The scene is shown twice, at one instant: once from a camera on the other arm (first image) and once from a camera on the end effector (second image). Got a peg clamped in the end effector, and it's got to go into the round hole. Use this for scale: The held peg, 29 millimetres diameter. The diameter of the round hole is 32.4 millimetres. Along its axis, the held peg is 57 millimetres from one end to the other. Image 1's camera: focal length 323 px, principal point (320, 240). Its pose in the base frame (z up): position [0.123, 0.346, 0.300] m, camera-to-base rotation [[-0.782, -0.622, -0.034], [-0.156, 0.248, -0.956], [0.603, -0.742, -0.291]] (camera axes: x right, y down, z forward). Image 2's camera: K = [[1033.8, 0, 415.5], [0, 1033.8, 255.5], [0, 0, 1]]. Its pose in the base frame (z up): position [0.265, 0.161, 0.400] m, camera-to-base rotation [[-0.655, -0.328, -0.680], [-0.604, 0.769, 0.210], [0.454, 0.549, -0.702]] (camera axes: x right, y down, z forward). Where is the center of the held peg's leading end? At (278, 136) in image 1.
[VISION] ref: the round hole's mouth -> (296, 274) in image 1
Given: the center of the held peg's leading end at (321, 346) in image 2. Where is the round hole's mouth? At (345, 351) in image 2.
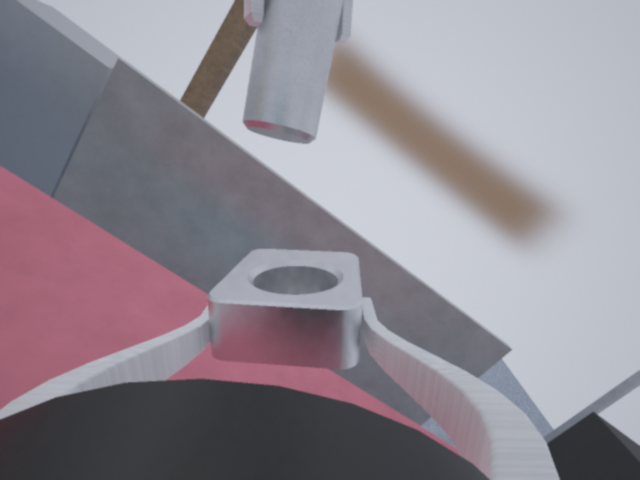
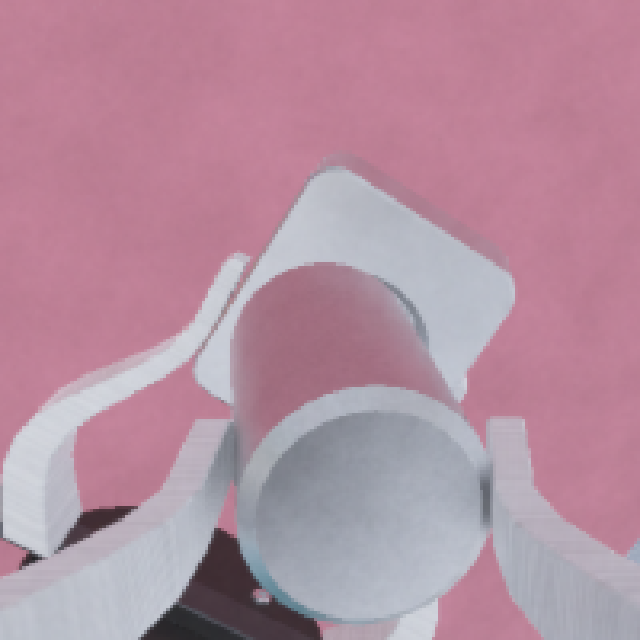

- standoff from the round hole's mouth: 51.3 mm
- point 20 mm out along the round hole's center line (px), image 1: (296, 223)
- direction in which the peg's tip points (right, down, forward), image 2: [-0.18, -0.24, 0.95]
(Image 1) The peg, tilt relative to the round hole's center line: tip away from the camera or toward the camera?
toward
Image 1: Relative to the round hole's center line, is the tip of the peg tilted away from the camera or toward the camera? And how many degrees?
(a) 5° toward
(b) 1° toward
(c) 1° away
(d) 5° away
a
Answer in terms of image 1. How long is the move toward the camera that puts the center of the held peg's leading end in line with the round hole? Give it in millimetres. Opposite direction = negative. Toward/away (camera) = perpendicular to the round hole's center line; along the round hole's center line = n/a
18.1
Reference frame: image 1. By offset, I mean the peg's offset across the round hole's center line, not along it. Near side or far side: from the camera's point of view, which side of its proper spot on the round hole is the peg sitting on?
Far side
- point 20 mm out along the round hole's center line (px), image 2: (335, 385)
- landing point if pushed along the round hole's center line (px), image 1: (280, 260)
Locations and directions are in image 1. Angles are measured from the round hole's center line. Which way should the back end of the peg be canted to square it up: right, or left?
It should be canted left.
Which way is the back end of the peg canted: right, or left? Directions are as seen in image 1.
It's canted right.
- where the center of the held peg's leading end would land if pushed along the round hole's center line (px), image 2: (348, 265)
